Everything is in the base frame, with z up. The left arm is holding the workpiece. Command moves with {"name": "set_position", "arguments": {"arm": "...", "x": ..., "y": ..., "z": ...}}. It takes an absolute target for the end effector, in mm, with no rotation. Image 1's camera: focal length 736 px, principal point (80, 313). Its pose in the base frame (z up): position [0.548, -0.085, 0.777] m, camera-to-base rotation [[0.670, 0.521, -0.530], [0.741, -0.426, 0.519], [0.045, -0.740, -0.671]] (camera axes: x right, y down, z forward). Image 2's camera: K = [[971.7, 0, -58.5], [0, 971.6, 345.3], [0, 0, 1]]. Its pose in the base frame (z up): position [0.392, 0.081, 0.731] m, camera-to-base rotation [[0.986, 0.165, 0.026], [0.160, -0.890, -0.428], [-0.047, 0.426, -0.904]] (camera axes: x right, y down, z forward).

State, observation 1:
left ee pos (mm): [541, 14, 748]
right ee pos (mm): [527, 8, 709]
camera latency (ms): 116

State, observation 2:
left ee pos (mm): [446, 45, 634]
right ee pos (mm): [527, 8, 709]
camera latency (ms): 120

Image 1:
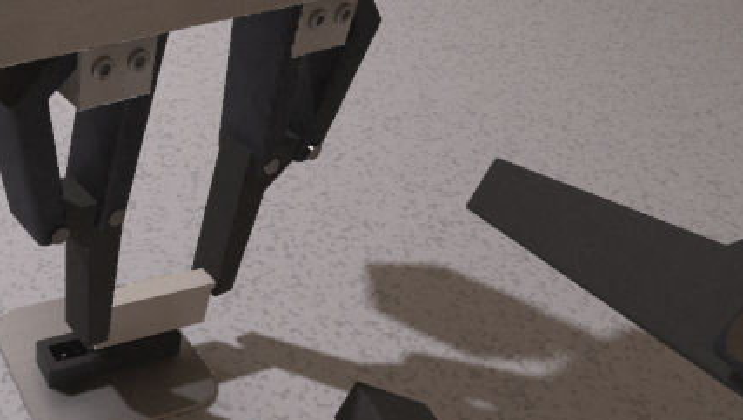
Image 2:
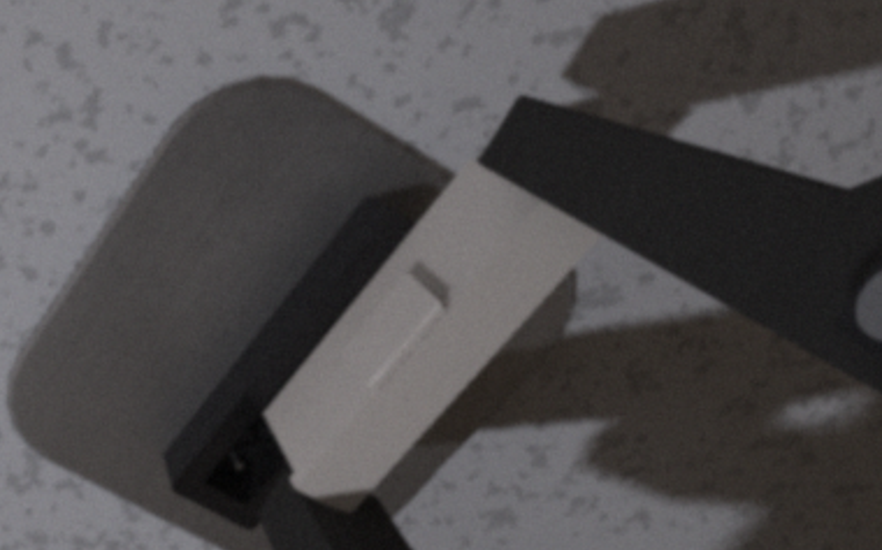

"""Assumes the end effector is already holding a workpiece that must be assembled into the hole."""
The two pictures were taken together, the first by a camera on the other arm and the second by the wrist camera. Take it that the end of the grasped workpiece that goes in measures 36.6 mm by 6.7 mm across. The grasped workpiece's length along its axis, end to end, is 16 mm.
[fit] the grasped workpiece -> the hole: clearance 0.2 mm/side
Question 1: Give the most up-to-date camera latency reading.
120 ms
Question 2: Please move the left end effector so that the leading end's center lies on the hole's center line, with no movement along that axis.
{"name": "set_position", "arguments": {"arm": "left", "x": 442, "y": 34, "z": 634}}
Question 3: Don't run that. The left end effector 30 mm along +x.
{"name": "set_position", "arguments": {"arm": "left", "x": 476, "y": 45, "z": 634}}
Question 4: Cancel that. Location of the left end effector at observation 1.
[541, 14, 748]
